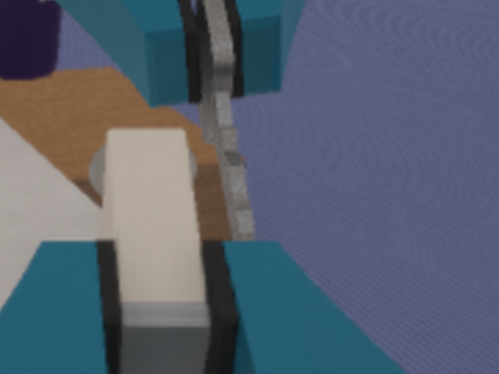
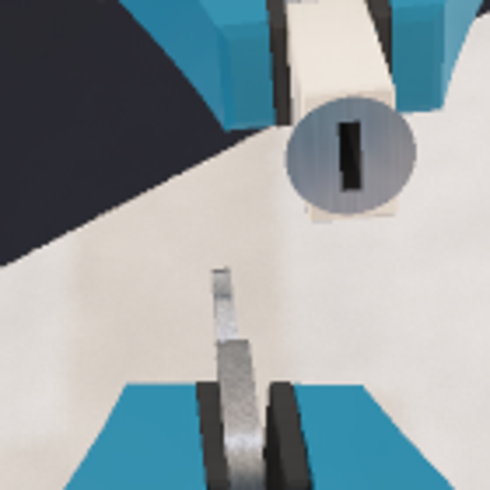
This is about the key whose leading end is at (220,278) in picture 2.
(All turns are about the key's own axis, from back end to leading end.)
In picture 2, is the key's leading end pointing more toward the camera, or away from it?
away
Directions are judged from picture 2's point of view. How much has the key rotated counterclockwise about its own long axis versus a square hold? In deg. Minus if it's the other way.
5.7
